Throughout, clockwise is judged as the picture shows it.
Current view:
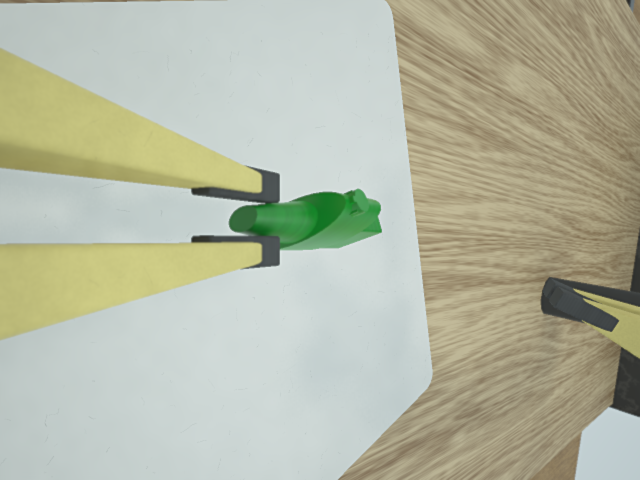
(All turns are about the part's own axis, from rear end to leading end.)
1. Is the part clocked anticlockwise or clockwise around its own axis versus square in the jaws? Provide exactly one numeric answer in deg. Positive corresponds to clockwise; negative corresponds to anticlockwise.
-17.5

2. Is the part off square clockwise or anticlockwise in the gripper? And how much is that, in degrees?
17.5 degrees anticlockwise
